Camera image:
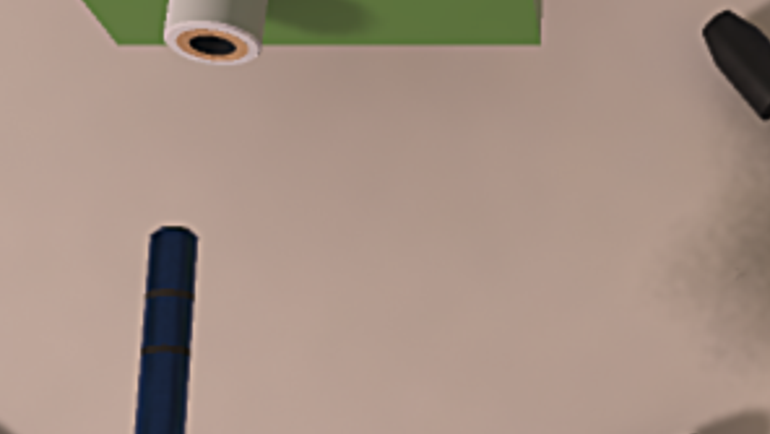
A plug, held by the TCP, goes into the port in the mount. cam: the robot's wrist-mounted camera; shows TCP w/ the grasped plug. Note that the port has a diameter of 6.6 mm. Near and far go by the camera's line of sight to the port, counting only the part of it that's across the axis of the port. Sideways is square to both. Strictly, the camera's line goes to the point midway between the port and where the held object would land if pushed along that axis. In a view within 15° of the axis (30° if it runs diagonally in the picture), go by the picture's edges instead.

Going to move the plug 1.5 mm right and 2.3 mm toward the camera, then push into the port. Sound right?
No. Swing the plug's tail end 4 degrees left, pivoting on its leading end. Then make that move, and guide it straight in.
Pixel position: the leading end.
(174, 230)
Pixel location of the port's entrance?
(212, 45)
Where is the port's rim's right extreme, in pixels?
(236, 48)
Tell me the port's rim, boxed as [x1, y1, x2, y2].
[188, 34, 236, 55]
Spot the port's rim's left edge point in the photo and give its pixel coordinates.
(188, 41)
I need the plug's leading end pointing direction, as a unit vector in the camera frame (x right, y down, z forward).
[-0.05, -0.94, 0.34]
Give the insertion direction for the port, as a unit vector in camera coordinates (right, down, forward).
[0.00, -0.92, 0.39]
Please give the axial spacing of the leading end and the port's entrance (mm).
27.5
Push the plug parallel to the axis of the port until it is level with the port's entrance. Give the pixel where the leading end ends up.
(200, 50)
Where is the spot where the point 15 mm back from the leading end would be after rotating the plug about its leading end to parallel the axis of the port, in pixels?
(159, 337)
